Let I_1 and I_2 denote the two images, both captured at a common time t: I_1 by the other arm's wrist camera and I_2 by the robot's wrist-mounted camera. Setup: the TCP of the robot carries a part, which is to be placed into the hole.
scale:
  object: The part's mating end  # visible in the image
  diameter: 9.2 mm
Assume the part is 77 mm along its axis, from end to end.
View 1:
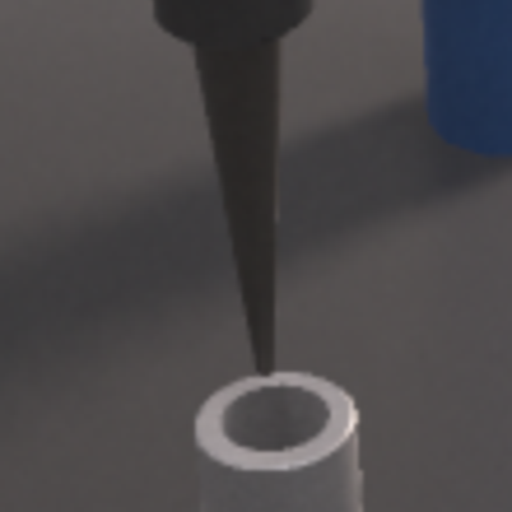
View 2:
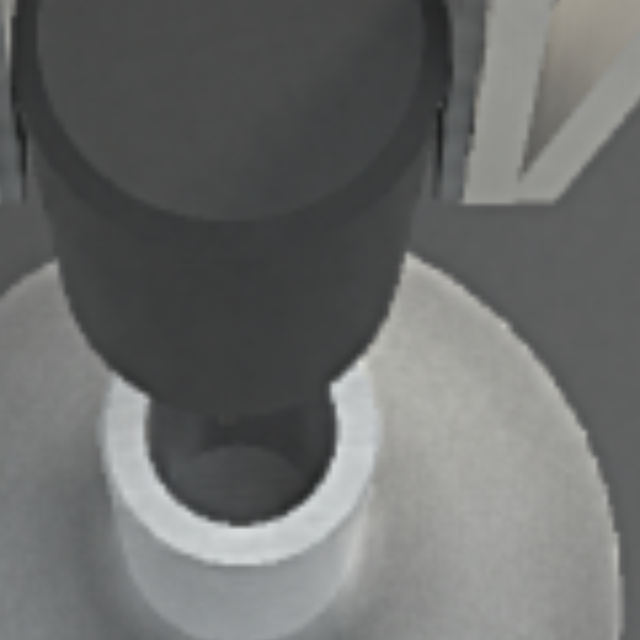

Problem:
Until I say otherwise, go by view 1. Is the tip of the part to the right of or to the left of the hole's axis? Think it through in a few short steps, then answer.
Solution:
Tip at [265, 371], hole at [275, 417]
Gap along the axis ≈ 5.7 mm
Pushed straight in, it lands at [269, 416]
Its miss has a component of 5.9 px to the left
Scale that way ≈ 9.71 px/mm
Offset = 5.9 / 9.71 = 0.6 mm
Answer: Left
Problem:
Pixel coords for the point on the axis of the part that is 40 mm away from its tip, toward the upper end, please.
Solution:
[236, 31]
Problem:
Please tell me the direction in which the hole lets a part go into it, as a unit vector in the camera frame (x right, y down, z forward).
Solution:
[0.01, 0.89, 0.45]
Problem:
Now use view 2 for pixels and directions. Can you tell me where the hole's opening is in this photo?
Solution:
[241, 428]
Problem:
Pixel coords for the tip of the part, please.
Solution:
[230, 408]
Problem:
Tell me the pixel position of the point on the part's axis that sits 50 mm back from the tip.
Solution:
[230, 209]
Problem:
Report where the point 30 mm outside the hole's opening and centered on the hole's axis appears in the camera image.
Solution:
[243, 330]
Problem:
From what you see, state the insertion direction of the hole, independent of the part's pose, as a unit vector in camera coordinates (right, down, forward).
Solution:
[0.00, 0.22, 0.98]
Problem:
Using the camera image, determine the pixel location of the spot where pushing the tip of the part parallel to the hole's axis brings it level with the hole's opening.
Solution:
[230, 424]
